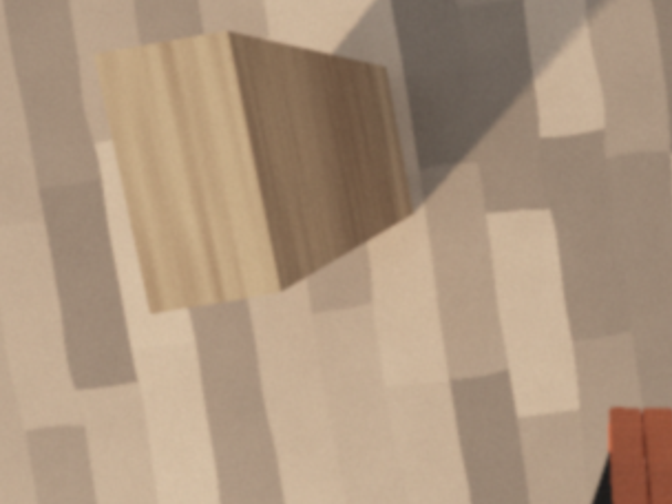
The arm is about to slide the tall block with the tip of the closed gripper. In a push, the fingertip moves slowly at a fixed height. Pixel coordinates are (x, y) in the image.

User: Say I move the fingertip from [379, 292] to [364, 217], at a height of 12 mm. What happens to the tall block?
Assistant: It slides along with almost no turn.
